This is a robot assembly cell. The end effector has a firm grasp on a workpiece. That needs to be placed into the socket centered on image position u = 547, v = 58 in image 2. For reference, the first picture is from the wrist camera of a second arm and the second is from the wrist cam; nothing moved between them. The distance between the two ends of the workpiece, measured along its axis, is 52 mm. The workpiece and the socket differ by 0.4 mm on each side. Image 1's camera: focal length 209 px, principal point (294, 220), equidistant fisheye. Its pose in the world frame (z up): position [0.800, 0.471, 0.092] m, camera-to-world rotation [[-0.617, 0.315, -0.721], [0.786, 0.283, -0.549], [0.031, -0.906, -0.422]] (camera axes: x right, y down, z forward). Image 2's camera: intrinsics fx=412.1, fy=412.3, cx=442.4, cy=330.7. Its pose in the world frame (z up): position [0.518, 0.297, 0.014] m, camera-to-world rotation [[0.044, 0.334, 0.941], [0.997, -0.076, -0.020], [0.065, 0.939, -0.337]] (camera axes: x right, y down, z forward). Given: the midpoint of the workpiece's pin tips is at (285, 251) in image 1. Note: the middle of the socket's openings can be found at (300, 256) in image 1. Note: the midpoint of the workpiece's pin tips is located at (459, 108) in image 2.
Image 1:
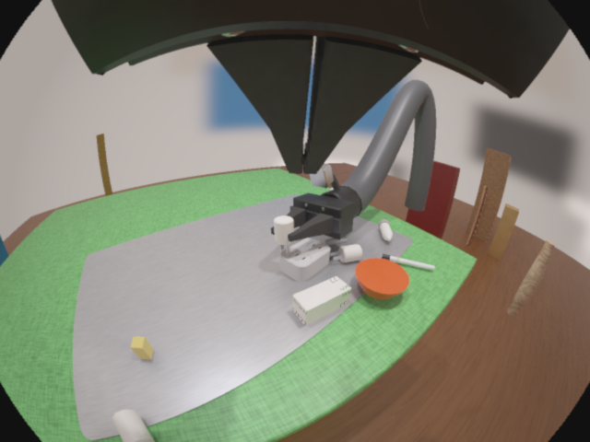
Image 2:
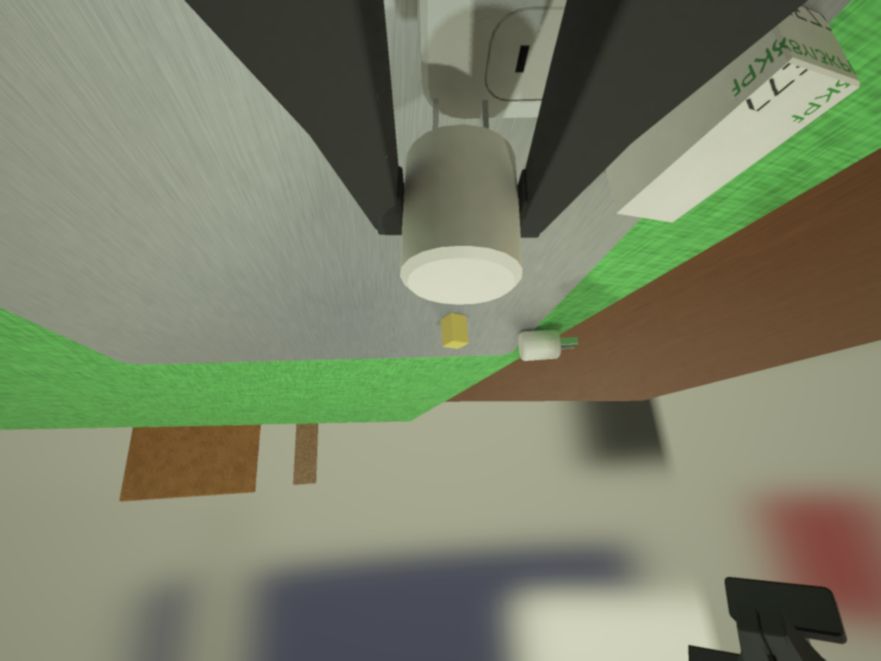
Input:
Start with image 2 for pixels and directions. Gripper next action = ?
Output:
Swing the workpiece's back end 4° right, pivoting on its tip. Move the workpiece 23.5 mm right and 3.3 mm towards the camera. Then slide it straight in.

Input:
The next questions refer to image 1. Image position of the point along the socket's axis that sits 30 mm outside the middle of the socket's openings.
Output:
(301, 239)

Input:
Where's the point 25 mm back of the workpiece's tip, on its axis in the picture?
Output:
(284, 236)

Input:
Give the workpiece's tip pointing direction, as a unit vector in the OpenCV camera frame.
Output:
[0.03, 0.92, 0.38]

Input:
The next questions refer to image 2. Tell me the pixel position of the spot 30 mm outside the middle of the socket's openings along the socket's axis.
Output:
(567, 154)

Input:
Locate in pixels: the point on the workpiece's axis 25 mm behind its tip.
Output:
(460, 186)

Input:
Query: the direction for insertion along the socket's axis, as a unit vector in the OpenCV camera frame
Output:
[-0.06, -0.94, 0.34]

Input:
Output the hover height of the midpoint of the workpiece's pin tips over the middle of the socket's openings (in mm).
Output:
4.4 mm

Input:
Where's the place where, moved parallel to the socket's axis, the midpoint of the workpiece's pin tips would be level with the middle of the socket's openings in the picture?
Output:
(458, 96)

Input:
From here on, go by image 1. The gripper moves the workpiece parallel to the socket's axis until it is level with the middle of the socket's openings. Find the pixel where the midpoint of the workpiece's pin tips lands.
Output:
(285, 253)
